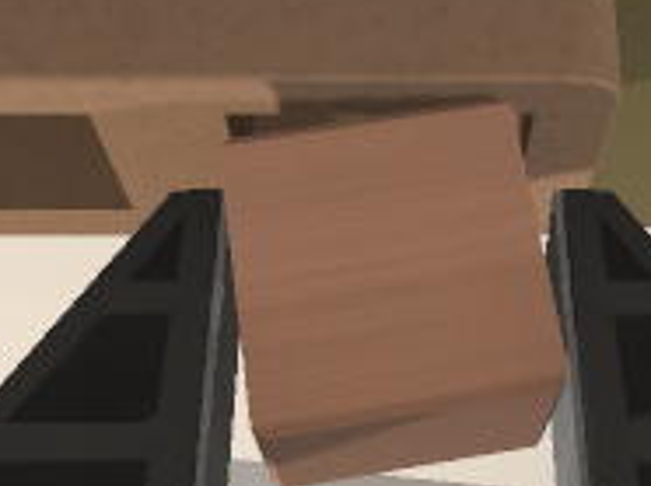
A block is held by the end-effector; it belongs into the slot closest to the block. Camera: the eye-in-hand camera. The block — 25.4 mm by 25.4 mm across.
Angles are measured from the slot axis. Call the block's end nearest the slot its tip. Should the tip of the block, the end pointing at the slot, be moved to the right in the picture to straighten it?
Yes
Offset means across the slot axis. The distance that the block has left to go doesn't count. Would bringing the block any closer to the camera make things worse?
Yes
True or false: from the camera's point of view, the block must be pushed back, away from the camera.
True
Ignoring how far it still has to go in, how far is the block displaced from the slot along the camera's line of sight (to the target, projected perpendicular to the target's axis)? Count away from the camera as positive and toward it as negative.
-6.2 mm
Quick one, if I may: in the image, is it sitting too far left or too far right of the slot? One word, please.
left
